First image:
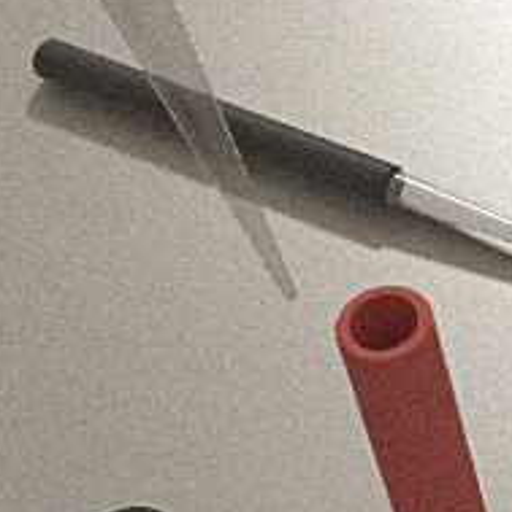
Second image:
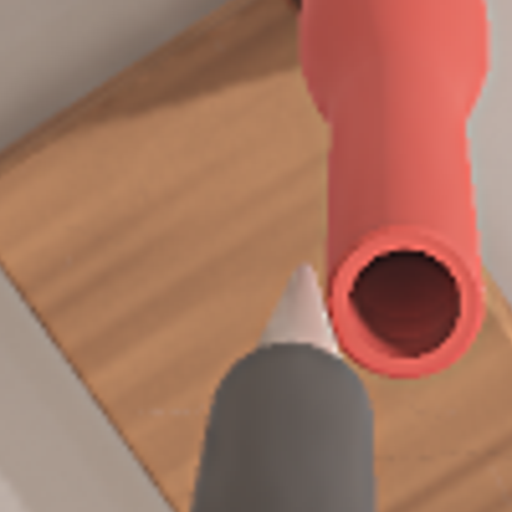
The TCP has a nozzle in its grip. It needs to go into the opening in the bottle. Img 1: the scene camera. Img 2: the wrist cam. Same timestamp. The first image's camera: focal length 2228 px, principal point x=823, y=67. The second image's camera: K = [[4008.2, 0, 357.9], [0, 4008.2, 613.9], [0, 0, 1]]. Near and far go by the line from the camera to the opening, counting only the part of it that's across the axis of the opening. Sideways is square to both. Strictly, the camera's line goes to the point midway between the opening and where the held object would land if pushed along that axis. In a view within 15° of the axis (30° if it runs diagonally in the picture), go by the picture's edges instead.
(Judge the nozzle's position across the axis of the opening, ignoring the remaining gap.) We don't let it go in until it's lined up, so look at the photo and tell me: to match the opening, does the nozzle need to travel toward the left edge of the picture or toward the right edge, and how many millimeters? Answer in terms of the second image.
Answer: Toward the right edge, 6.1 mm

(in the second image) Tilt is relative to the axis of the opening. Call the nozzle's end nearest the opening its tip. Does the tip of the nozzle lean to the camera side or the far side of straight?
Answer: It leans to the far side, by 7°.

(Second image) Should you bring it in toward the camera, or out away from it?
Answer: Out away from it

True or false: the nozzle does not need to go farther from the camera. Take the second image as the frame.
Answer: False
